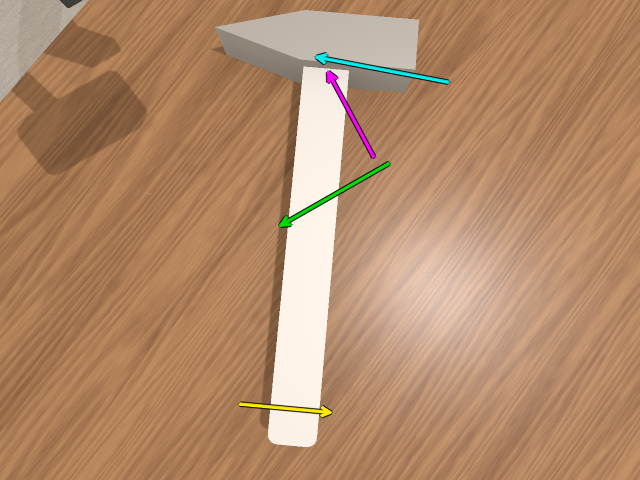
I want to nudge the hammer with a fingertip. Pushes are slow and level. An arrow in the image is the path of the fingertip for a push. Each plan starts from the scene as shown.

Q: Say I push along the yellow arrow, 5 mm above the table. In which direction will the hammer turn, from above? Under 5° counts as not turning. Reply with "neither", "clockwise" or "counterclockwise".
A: counterclockwise

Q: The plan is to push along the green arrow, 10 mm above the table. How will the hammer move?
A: It slides, and turns clockwise by about 20° (seen from above).

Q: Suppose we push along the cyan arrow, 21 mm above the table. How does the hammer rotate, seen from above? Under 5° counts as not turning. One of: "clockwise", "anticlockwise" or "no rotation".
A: anticlockwise
